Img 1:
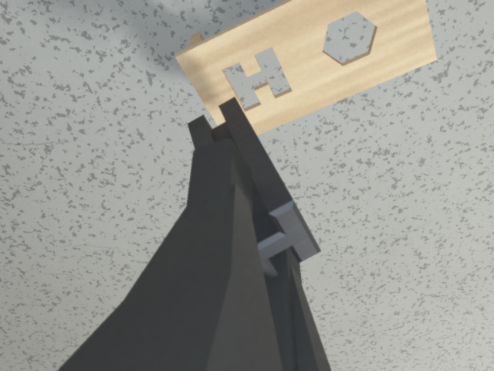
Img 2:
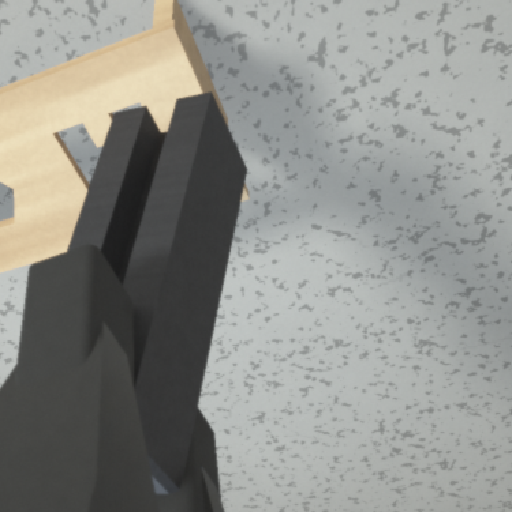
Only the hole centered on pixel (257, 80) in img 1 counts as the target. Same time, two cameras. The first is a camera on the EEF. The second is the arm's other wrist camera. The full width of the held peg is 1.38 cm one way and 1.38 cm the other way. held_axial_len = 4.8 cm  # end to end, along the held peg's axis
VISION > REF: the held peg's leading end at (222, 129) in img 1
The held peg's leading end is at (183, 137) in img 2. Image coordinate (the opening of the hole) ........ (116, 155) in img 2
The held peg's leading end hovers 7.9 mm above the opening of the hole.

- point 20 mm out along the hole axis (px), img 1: (265, 124)
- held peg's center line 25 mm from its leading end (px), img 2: (142, 286)

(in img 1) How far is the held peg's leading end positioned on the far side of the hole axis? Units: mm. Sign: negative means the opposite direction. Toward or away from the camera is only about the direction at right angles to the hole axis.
8.6

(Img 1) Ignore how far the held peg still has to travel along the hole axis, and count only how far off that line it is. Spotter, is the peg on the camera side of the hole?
No
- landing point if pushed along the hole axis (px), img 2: (184, 103)
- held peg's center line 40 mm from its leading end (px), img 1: (262, 220)

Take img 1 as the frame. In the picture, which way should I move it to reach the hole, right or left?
right

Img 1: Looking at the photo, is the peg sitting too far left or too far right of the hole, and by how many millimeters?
Too far left, 10.5 mm

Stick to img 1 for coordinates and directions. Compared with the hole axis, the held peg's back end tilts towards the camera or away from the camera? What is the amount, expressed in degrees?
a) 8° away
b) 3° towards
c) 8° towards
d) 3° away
c

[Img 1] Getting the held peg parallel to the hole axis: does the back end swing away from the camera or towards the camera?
away
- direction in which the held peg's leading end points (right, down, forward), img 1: [-0.23, -0.53, 0.82]
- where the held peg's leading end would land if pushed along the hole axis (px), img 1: (222, 113)
